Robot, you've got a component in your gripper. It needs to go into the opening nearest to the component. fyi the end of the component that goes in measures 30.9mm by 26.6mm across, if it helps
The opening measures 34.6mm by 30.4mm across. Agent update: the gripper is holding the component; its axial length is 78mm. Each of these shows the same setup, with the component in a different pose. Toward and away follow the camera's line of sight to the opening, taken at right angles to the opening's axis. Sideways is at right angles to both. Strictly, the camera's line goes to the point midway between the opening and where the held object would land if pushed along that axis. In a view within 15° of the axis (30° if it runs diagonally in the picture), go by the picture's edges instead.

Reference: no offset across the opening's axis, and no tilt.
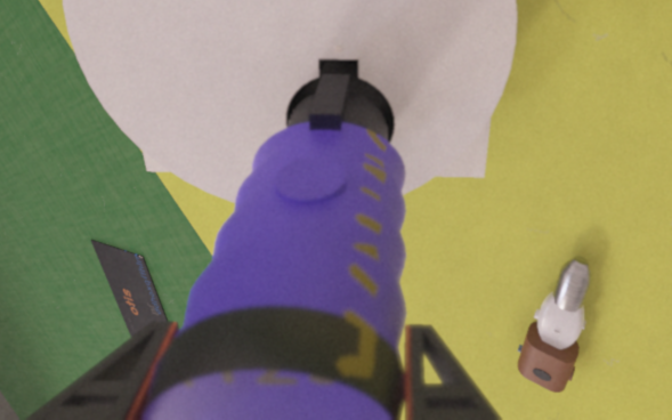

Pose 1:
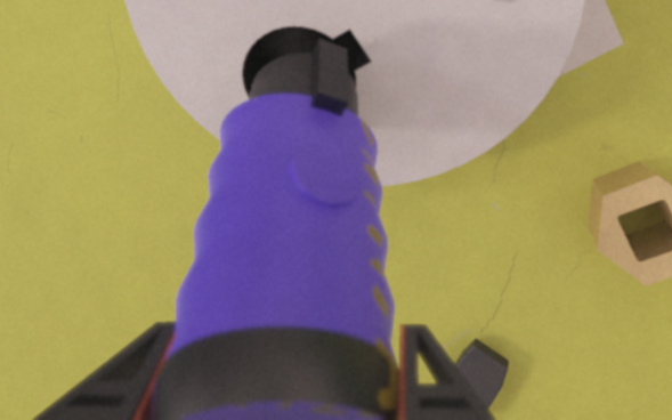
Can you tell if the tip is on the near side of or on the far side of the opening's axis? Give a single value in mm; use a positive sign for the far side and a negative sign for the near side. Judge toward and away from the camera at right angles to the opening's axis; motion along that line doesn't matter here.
0
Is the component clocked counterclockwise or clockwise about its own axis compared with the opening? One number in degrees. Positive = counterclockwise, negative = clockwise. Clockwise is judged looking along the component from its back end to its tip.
+31
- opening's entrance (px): (299, 80)
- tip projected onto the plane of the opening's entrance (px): (308, 84)
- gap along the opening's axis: 5 mm

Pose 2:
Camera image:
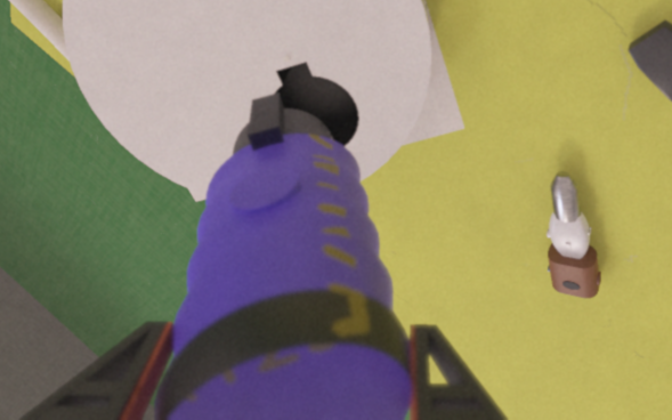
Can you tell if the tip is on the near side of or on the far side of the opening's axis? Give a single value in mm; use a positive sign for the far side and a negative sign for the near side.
-6
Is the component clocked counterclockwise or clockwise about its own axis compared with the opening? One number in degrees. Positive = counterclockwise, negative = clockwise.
-7
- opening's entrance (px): (313, 117)
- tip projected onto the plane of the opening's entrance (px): (305, 98)
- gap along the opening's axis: 32 mm

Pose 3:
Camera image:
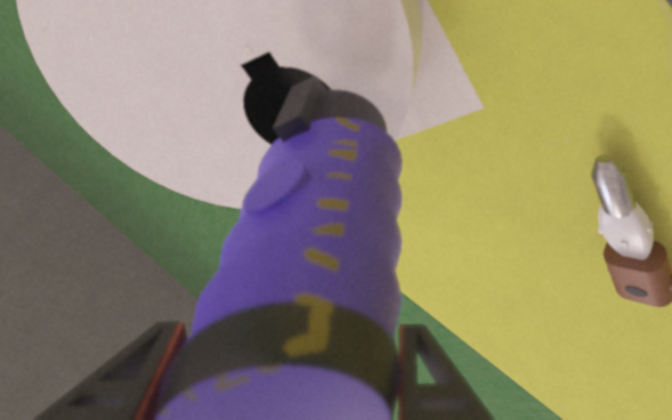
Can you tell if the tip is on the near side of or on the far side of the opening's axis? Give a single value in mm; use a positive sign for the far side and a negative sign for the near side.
-9
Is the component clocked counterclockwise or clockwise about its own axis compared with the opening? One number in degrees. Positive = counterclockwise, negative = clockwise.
-1
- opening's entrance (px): (292, 112)
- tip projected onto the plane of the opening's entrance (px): (347, 112)
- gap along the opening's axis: 10 mm

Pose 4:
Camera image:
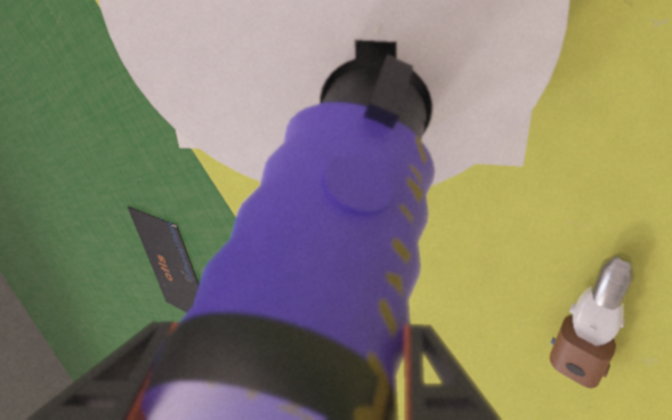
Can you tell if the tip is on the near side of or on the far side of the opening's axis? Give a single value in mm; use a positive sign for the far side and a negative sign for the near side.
0
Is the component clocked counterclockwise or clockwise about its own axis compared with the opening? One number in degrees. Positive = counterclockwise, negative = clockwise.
-22
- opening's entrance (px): (375, 107)
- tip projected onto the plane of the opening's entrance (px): (376, 106)
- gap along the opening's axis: 2 mm

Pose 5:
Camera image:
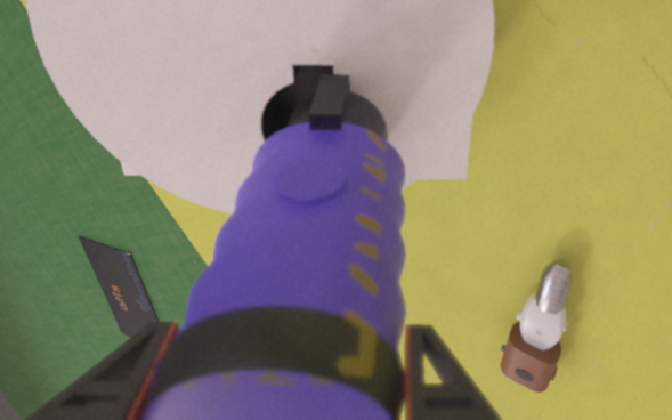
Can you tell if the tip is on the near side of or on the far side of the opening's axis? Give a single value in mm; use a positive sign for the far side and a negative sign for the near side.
-2
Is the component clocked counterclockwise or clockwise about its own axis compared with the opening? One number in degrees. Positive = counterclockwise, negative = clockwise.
0
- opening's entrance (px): (316, 129)
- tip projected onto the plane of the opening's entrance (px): (339, 128)
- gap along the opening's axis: 2 mm

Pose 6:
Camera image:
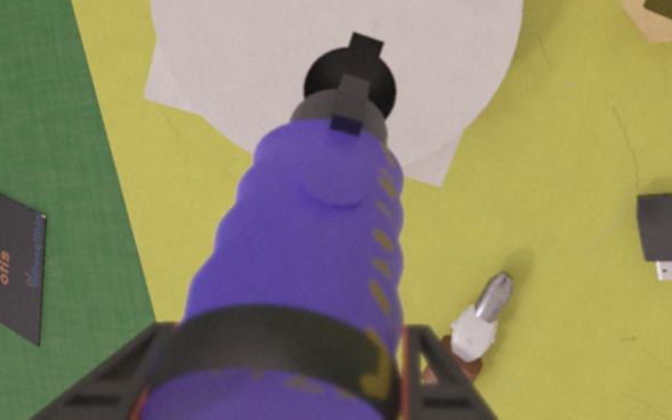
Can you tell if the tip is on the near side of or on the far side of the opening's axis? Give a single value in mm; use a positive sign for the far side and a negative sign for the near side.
+2
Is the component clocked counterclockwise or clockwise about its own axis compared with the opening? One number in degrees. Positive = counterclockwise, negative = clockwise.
+1
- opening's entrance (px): (350, 92)
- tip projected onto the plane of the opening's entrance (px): (345, 98)
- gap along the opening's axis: 29 mm

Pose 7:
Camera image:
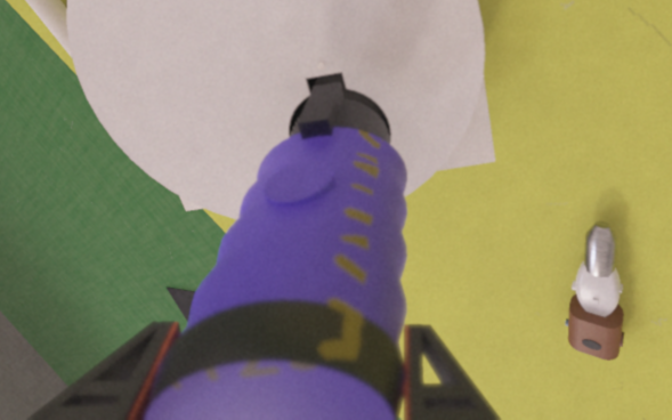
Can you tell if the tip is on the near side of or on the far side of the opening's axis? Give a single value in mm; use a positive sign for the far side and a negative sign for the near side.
-5
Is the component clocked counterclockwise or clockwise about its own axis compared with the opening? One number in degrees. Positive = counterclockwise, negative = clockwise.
-1
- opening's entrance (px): (340, 134)
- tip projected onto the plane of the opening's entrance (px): (346, 120)
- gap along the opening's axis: 12 mm
